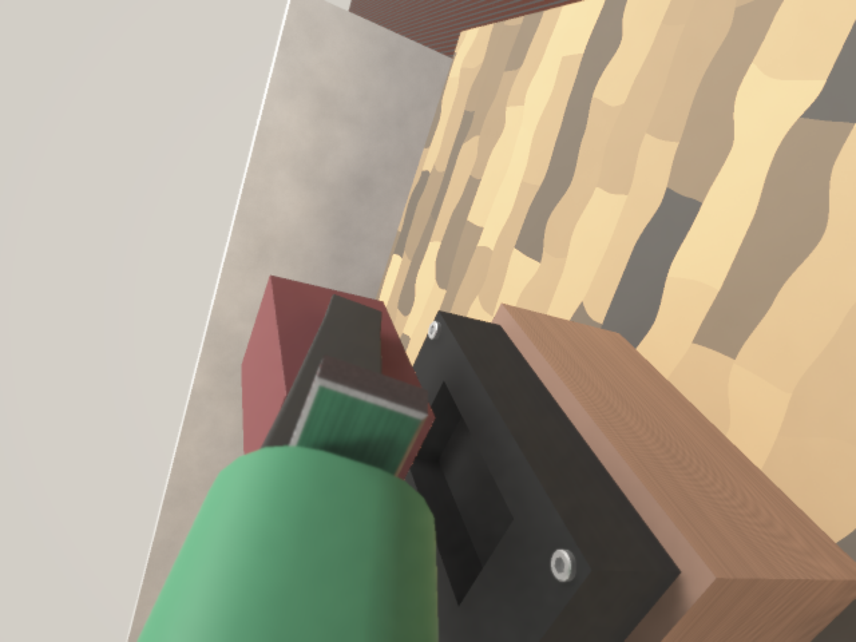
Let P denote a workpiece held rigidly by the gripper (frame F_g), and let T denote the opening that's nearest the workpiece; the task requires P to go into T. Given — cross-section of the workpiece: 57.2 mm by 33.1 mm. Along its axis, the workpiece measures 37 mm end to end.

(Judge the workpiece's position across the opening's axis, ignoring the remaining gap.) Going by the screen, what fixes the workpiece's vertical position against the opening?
Bring it lower
